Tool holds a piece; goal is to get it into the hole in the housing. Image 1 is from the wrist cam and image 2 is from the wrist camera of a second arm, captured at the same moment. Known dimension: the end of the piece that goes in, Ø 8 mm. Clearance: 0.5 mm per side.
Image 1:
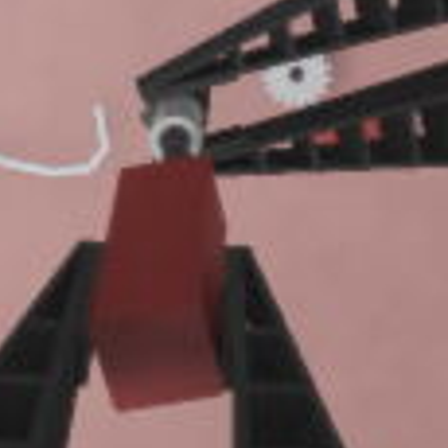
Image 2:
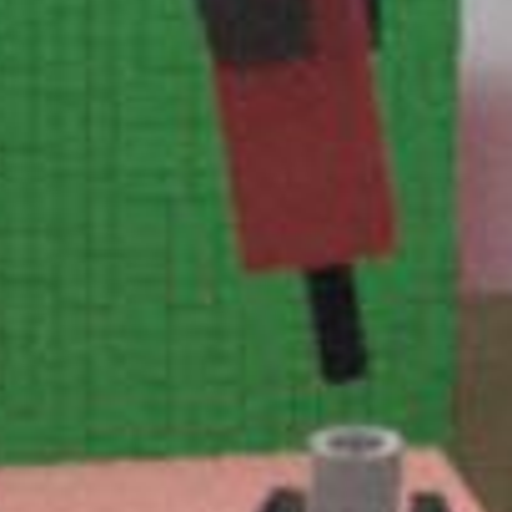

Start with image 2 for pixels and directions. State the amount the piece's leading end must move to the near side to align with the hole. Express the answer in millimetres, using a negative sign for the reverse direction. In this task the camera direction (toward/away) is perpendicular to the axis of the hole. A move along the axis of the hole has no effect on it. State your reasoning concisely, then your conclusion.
Image 2: tip at [345, 377], hole at [355, 442]
Image 1: tip at [177, 159], hole at [175, 141]
Let g be the gap along the axis, d the offset away from image 2's camera, and s the offset to the right in image 2
s ≈ -1.6 mm
In image 2 it looks 8.9 mm out along the axis: 0.94 g + 0.33 d = 8.9
In image 1 it looks 1.4 mm across the axis (right is positive): -0.9 d - 0.44 s = 1.4
Solving: g = 9.7 mm, d = -0.8 mm
Final answer: -0.8
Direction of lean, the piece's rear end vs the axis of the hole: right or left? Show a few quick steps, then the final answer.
Tip at [345, 377]
30 mm back along its center line: [312, 171]
If it were straight, that would be at [348, 169]
The difference has a component of 36.4 px left
At about 7.02 px/mm, that's 36.4 / 7.02 = 5.2 mm
Its rear end leans asin(5.2 / 30) = 10° that way, so its tip points right
Final answer: Left
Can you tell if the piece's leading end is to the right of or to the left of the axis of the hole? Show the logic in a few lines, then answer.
Tip at [345, 377], hole at [355, 442]
Gap along the axis ≈ 9.7 mm
Pushed straight in, it lands at [344, 443]
Its miss has a component of 10.9 px left
Scale that way ≈ 6.87 px/mm
Offset = 10.9 / 6.87 = 1.6 mm
Final answer: Left
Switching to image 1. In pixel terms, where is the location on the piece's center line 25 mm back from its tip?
[171, 217]
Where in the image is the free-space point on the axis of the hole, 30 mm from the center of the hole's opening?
[167, 185]
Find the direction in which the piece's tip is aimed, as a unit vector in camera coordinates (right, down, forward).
[0.02, -0.35, 0.94]
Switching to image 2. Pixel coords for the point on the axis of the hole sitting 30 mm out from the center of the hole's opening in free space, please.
[358, 237]
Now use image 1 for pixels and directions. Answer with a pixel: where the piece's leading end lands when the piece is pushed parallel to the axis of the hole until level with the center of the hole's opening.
[179, 146]
